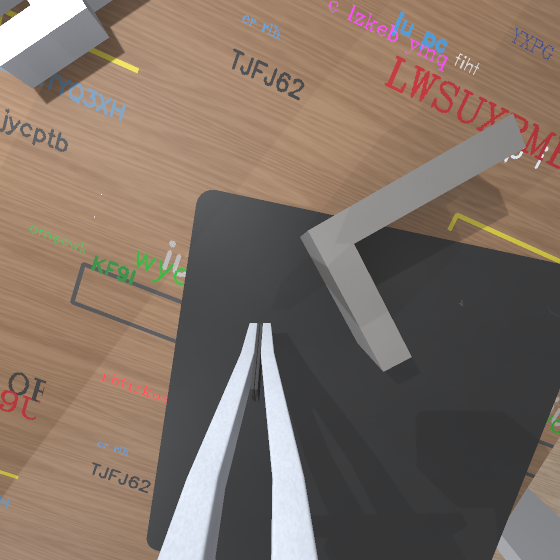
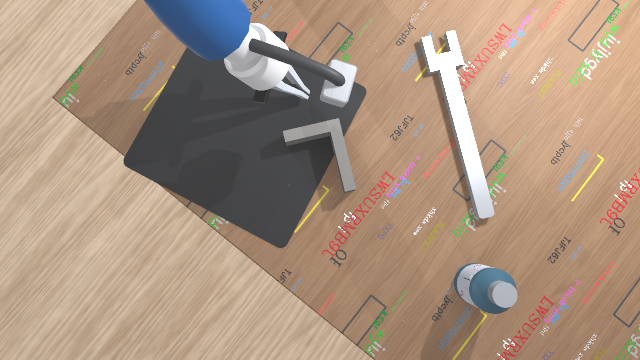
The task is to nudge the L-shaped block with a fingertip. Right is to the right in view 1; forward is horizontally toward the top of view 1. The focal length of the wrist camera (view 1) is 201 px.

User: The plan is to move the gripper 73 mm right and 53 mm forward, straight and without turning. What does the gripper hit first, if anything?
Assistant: The L-shaped block

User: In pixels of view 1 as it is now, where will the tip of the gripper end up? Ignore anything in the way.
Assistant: (395, 234)

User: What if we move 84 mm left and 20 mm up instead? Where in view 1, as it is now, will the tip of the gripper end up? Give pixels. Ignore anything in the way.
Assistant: (75, 346)

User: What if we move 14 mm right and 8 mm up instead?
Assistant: (285, 335)

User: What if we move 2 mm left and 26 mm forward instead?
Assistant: (256, 283)
